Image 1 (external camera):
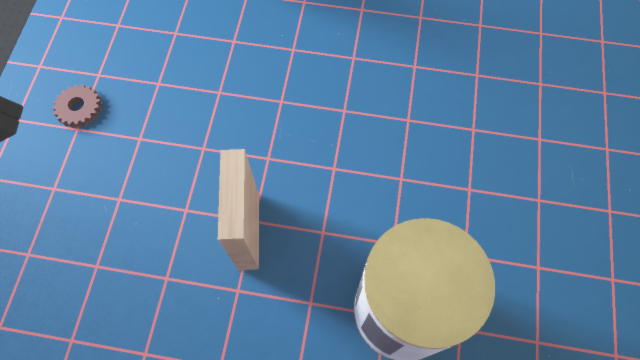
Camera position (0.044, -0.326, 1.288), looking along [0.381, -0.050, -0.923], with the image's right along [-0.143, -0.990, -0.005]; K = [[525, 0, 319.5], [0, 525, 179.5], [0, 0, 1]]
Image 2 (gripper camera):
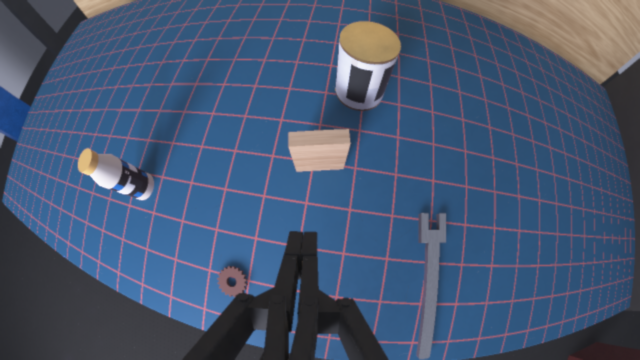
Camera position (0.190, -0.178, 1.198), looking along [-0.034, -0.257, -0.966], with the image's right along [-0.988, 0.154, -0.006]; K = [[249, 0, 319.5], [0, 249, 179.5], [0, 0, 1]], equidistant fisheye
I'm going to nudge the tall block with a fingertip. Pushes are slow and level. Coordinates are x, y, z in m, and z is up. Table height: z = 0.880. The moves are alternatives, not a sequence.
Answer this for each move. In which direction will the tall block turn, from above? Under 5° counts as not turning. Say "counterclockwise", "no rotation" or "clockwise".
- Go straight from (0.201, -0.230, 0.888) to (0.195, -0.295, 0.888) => clockwise
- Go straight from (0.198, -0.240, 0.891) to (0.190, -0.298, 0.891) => clockwise
